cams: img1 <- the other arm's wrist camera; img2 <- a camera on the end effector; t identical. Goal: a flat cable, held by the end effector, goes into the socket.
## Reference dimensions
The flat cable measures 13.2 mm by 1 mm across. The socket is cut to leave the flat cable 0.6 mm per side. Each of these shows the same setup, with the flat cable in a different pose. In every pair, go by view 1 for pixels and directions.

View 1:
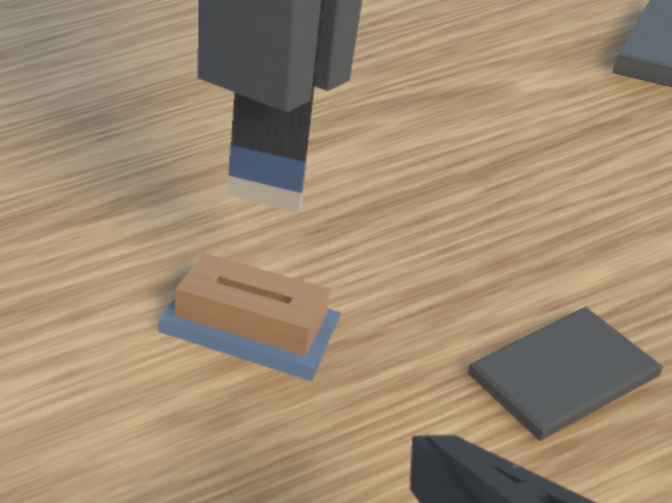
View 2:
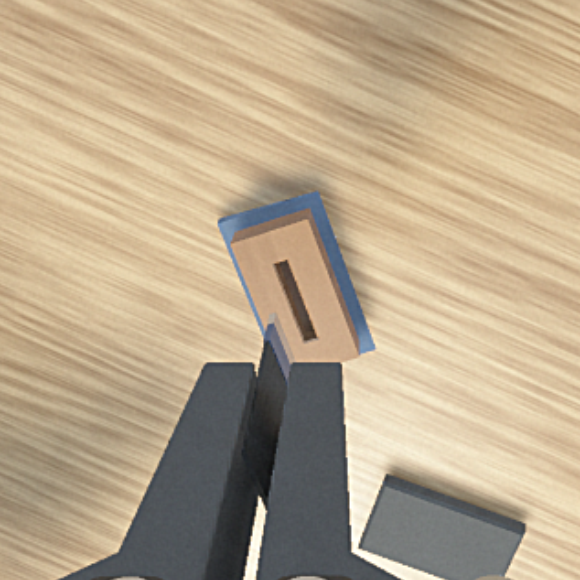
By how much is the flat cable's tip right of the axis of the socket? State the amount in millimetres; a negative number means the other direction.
+0.5
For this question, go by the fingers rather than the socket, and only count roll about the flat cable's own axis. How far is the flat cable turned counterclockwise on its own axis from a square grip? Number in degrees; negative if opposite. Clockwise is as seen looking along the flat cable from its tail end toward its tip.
+18
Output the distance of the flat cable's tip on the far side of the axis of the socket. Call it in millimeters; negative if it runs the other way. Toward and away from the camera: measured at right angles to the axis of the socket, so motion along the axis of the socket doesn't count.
-0.2
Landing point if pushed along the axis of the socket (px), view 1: (255, 289)

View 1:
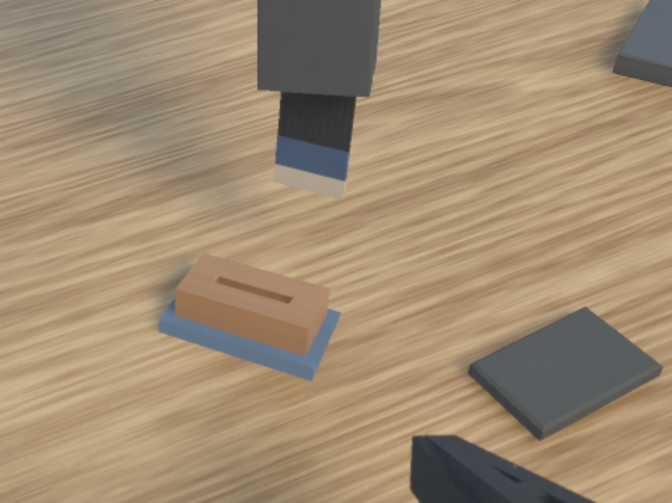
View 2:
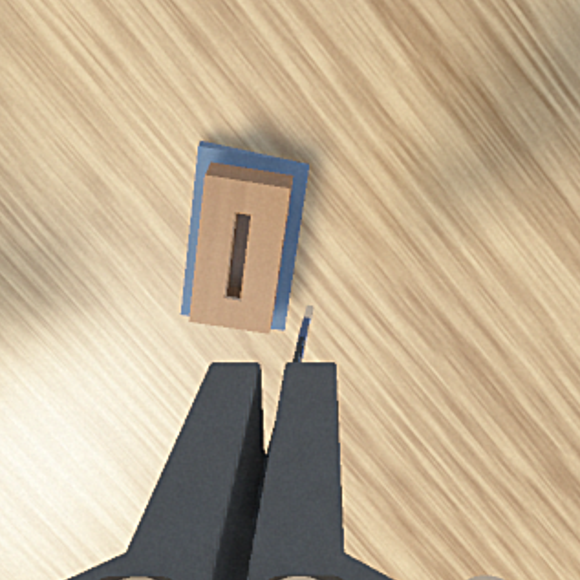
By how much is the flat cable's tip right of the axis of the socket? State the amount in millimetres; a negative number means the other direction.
+8.2
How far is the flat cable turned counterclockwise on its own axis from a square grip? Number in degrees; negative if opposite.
-12
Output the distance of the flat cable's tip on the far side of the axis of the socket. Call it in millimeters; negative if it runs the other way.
+10.3
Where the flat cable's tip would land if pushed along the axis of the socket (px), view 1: (300, 262)

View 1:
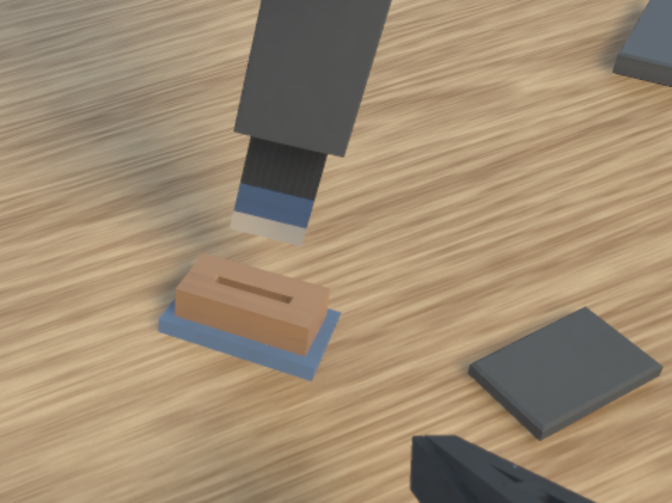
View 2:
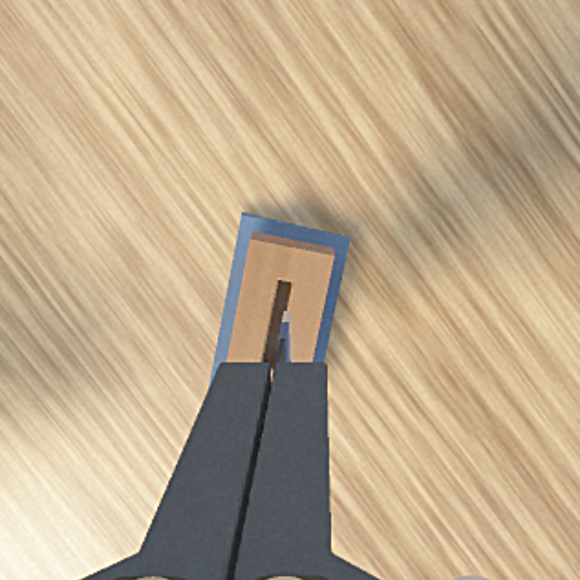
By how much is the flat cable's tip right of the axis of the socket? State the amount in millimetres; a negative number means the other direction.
+1.5
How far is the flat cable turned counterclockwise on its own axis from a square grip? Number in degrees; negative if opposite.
0
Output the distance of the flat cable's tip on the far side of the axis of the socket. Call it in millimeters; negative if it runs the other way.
+2.1
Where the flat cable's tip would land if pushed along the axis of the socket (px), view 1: (261, 282)

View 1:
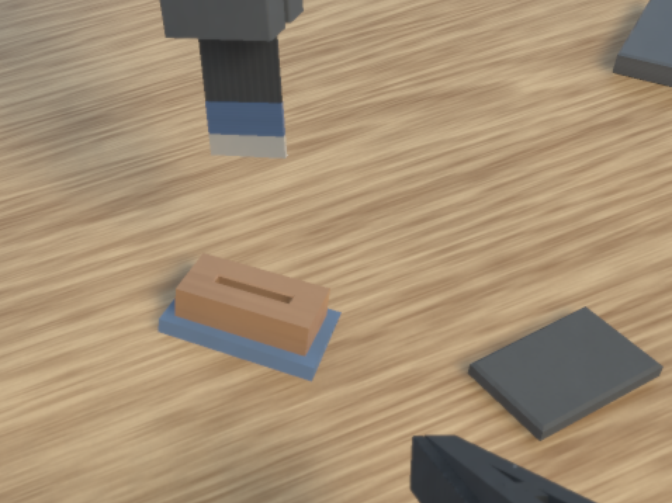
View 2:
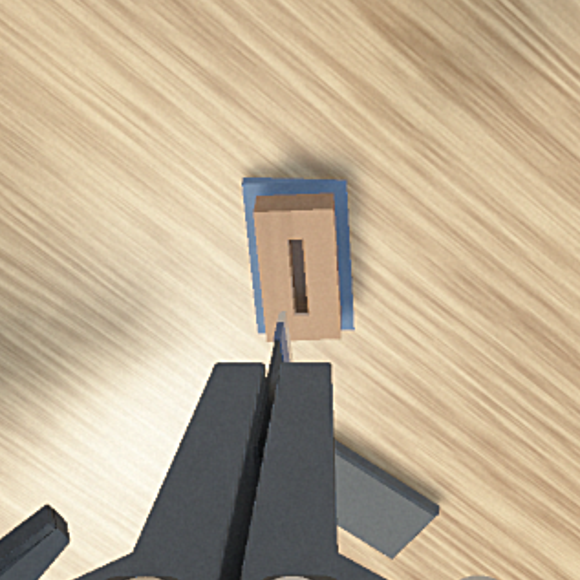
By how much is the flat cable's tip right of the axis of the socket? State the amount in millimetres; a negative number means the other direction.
-2.7
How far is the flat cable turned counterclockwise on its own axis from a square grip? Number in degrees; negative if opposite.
+6
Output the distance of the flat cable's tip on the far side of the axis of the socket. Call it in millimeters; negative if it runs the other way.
+0.8
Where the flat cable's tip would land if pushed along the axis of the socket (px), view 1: (238, 284)

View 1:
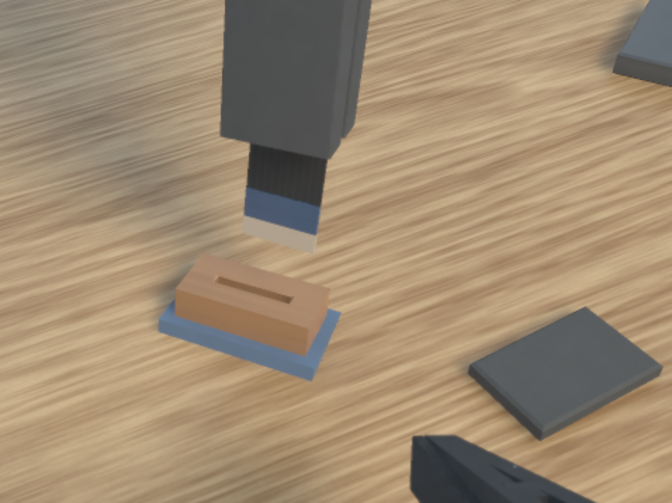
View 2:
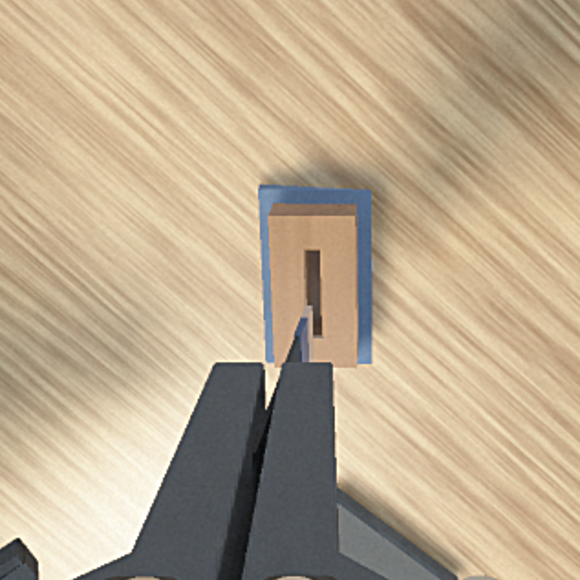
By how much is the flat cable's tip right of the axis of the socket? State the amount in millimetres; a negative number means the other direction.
+3.7
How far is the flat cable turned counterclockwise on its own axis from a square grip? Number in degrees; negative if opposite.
0
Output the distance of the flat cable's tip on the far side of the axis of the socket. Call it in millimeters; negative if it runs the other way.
-0.8
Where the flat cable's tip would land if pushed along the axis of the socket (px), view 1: (272, 293)

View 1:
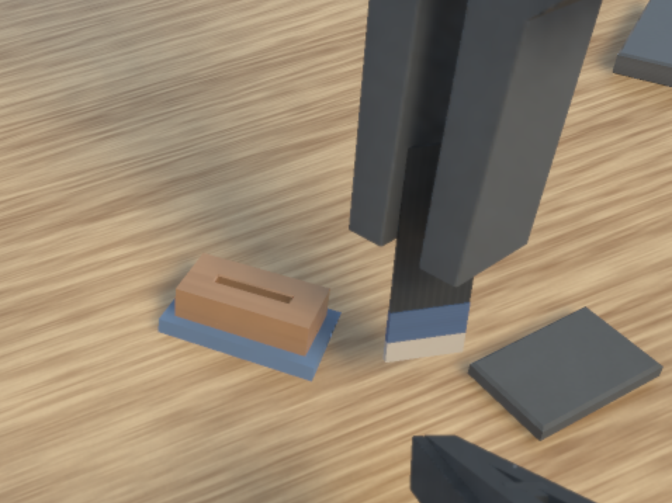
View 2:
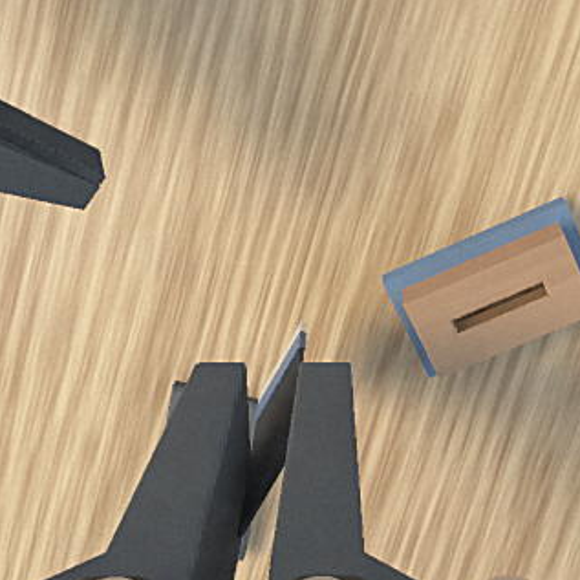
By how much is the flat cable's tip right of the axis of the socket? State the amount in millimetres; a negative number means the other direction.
+29.9
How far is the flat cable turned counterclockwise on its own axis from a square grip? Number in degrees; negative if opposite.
-30
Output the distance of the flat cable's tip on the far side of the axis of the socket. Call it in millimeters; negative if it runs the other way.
-13.0
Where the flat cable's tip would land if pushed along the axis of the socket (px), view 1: (421, 363)
